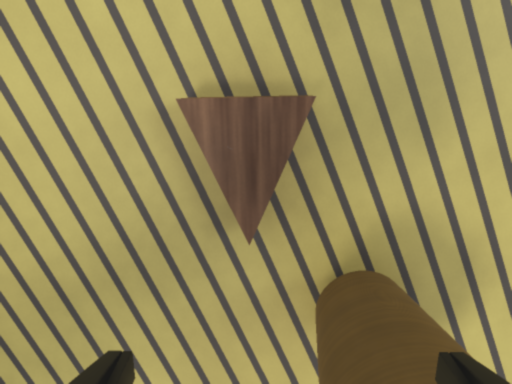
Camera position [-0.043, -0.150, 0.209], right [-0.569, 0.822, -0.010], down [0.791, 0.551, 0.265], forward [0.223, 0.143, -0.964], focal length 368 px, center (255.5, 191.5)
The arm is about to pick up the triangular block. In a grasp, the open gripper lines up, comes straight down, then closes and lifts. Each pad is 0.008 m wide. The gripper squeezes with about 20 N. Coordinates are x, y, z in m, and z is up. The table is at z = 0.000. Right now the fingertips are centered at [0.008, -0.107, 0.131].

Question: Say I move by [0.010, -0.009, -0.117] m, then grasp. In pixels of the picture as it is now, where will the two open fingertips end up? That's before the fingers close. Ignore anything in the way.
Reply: [180, 220] and [315, 220]

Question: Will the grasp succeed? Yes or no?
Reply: Yes
